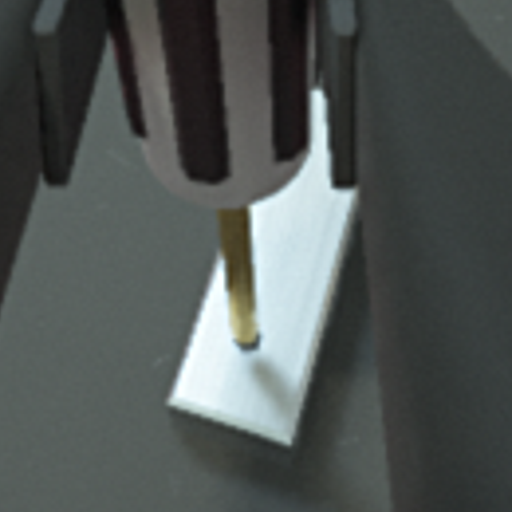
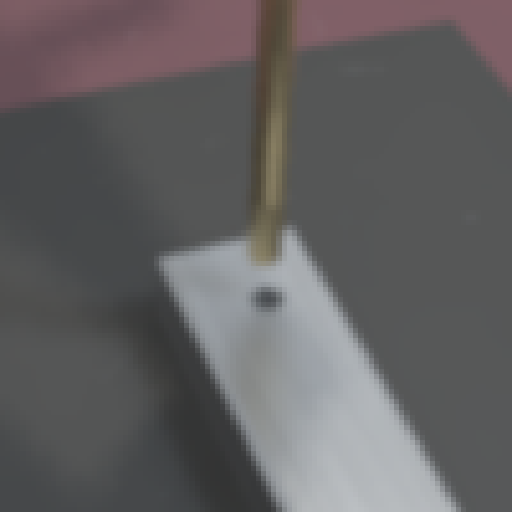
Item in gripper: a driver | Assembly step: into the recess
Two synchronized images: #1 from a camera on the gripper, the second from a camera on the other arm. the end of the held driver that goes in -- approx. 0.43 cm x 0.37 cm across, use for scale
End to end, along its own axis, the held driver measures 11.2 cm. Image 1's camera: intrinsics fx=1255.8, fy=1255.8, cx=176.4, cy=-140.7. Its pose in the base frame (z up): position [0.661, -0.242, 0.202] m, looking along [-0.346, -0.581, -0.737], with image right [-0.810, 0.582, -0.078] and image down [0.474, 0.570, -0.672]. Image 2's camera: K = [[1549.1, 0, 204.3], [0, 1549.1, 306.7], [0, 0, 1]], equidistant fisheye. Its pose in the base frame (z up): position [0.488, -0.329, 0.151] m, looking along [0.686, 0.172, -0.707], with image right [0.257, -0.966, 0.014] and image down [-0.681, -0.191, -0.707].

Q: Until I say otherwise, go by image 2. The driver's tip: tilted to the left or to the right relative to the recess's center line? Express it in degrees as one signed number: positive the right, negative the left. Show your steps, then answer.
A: Tip at [263, 257]
30 mm back along its center line: [275, 55]
If it were straight, that would be at [274, 54]
The difference has a component of 0.7 px to the right
At about 9.26 px/mm, that's 0.7 / 9.26 = 0.1 mm
Its top leans asin(0.1 / 30) = 0° that way
=> 0
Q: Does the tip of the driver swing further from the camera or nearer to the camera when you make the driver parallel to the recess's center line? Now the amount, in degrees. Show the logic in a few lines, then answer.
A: Tip at [263, 257]
30 mm back along its center line: [275, 55]
If it were straight, that would be at [274, 54]
The difference has a component of 1.0 px nearer to the camera
At about 5.37 px/mm, that's 1.0 / 5.37 = 0.2 mm
Its top leans asin(0.2 / 30) = 0° that way
=> 0°
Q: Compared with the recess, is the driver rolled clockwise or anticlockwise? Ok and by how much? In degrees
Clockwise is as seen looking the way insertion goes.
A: Can't tell exactly from this view: probably between 25° clockwise and 7° anticlockwise. I'd look again from closer, or from another side.
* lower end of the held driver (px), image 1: [244, 330]
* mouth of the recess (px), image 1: [247, 338]
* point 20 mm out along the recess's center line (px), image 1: [242, 281]
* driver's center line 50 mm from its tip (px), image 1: [229, 155]
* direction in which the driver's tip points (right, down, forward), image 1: [0.08, 0.68, 0.73]
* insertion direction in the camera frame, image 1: [0.08, 0.67, 0.74]
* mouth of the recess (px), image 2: [266, 298]
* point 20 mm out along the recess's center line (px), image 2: [274, 174]
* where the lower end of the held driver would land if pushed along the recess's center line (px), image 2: [261, 292]
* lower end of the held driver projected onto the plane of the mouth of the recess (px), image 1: [246, 346]
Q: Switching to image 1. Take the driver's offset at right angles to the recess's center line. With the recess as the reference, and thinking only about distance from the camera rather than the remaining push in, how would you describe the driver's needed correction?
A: Further from the camera
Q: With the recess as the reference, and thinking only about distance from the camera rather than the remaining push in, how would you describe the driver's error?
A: Closer to the camera than the target
